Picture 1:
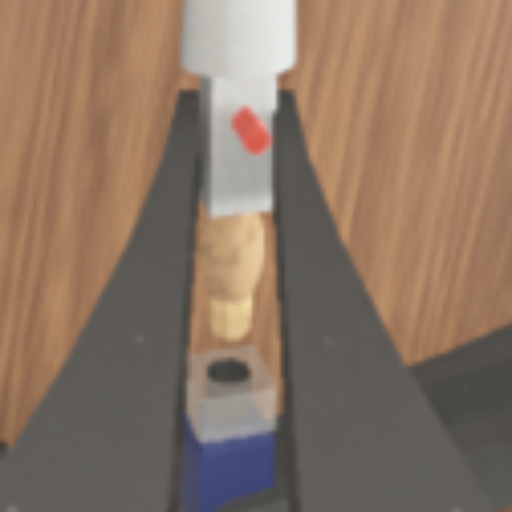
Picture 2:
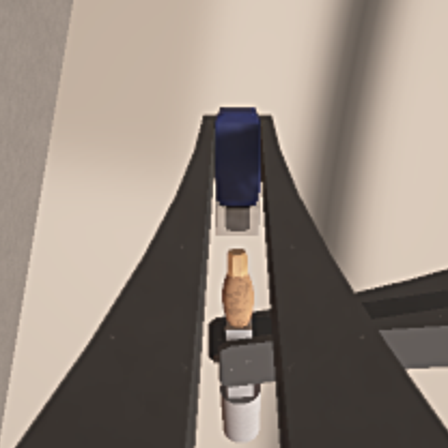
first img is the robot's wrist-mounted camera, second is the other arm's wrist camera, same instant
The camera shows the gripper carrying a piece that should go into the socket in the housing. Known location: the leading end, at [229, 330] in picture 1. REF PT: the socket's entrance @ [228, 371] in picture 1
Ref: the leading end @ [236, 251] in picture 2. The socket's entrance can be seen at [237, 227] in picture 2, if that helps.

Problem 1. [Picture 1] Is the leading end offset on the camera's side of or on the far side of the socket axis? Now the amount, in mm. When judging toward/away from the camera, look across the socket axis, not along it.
0 mm
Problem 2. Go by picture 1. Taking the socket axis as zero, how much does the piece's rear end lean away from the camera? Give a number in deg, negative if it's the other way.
-1
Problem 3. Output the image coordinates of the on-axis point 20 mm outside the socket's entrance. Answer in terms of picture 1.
[230, 210]
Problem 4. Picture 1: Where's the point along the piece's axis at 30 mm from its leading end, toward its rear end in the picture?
[237, 76]
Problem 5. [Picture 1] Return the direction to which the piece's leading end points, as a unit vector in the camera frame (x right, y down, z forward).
[-0.02, 0.91, 0.42]
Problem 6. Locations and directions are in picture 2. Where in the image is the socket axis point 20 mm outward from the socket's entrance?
[237, 316]
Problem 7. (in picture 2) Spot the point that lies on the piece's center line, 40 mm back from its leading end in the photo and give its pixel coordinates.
[241, 421]
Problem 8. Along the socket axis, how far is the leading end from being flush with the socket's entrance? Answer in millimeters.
5 mm
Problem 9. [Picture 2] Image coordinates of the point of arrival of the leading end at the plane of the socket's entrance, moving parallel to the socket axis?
[236, 227]
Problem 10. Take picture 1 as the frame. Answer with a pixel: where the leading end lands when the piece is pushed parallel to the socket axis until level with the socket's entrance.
[229, 370]
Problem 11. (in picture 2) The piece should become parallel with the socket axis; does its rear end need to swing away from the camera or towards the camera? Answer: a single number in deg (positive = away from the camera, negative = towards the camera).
0
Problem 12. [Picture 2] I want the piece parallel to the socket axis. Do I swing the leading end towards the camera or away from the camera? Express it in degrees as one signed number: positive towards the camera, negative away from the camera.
0
